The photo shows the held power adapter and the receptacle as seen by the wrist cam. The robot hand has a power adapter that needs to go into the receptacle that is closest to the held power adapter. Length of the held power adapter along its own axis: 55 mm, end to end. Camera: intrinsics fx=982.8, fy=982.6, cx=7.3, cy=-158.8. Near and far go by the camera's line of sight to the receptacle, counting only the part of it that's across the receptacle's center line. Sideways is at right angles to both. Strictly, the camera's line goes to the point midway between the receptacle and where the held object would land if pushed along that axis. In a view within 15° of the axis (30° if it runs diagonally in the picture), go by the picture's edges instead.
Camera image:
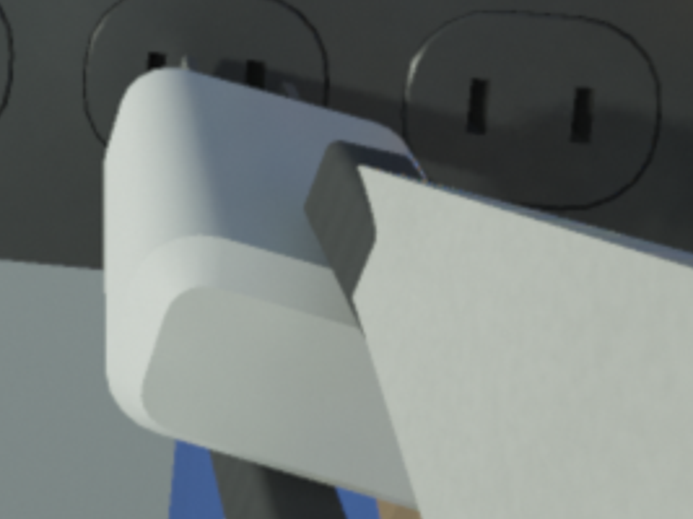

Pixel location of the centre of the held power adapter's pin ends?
(231, 90)
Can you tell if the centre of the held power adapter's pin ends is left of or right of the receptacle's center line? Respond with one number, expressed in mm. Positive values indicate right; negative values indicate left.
2.8
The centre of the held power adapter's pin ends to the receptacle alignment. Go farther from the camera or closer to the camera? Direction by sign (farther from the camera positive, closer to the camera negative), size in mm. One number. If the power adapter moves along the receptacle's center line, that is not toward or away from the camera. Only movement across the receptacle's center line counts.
-1.5
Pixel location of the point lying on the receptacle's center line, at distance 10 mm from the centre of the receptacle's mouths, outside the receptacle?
(214, 110)
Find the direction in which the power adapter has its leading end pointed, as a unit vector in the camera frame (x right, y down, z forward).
[0.09, -0.17, 0.98]
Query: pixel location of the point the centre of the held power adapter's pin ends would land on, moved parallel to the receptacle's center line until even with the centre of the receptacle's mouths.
(229, 86)
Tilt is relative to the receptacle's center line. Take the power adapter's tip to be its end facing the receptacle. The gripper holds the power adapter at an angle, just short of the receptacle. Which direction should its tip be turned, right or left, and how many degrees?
Left, 2 degrees
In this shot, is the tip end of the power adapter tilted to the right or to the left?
It's tilted to the right.
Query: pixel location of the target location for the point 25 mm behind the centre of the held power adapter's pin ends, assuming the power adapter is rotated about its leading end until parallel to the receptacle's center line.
(265, 170)
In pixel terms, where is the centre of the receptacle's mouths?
(204, 83)
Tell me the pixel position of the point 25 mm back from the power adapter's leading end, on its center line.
(263, 191)
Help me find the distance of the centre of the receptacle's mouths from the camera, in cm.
13.4 cm
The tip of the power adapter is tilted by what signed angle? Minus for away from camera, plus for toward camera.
+5°
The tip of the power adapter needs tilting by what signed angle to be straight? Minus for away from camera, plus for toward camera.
-5°
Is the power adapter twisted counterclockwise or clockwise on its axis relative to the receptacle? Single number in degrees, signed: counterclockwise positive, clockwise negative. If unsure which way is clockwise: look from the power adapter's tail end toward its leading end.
-12
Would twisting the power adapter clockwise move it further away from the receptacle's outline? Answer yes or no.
Yes
